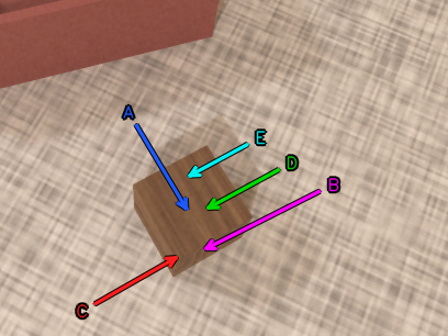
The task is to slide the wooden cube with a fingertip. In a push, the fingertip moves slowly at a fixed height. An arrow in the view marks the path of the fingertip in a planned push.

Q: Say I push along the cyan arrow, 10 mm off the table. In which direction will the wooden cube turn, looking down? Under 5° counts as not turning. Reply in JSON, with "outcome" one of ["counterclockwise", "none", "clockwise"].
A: {"outcome": "counterclockwise"}

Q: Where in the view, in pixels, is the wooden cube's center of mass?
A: (189, 212)

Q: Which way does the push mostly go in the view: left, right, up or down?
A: left
